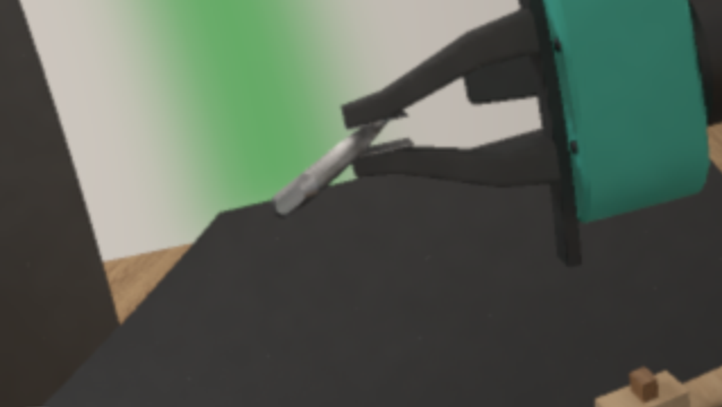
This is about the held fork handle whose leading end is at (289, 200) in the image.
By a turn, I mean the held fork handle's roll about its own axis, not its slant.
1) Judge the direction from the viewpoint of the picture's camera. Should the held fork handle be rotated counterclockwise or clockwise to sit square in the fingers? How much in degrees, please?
clockwise, 27.5°
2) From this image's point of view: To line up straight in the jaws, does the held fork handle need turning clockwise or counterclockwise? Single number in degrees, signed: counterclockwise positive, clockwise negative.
-27.5
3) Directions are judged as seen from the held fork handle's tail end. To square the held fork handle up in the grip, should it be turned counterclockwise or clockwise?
counterclockwise
